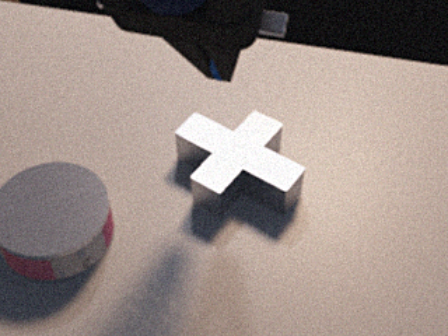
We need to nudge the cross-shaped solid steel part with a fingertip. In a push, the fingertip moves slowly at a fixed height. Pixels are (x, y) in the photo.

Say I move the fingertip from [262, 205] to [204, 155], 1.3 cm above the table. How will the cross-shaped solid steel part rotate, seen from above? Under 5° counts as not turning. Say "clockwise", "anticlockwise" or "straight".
clockwise
